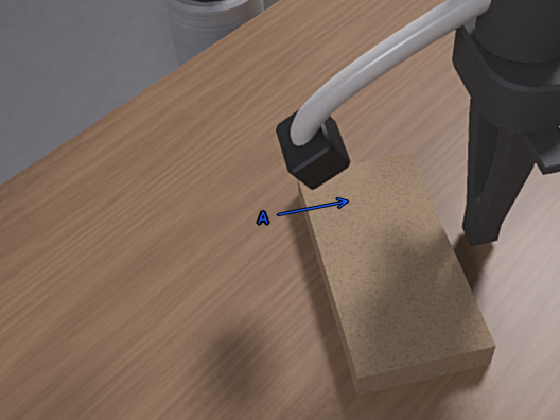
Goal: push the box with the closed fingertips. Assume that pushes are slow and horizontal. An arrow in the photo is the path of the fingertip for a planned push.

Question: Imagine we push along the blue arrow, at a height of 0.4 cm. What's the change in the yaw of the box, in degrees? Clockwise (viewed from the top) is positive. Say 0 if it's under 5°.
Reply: 20
